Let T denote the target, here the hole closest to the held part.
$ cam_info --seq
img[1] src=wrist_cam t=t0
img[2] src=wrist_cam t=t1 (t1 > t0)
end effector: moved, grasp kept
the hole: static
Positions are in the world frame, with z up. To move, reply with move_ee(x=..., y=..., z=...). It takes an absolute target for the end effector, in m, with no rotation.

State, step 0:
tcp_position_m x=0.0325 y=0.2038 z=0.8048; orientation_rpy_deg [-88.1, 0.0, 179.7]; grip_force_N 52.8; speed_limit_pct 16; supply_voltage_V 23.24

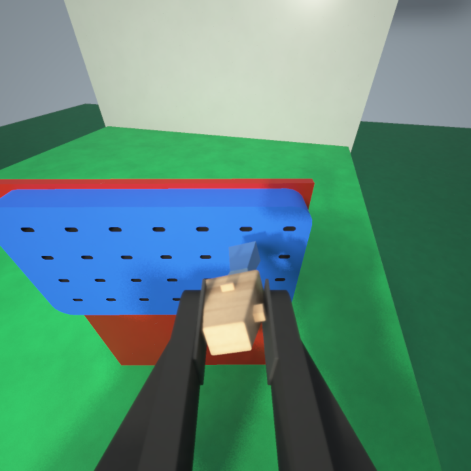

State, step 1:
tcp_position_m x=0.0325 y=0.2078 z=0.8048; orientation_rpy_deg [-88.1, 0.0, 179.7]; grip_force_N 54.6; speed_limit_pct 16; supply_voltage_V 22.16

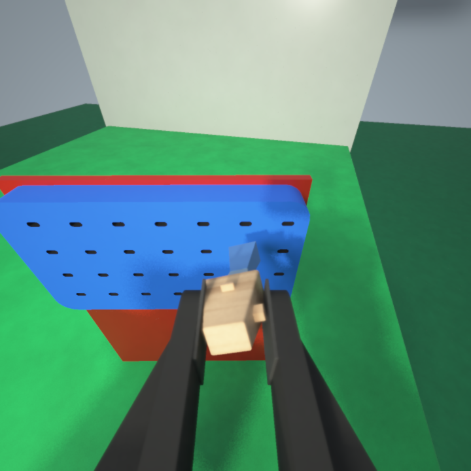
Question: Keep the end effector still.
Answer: move_ee(x=0.0325, y=0.2078, z=0.8048)
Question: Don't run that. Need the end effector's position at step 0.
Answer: x=0.0325 y=0.2038 z=0.8048
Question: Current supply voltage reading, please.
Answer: 22.16 V
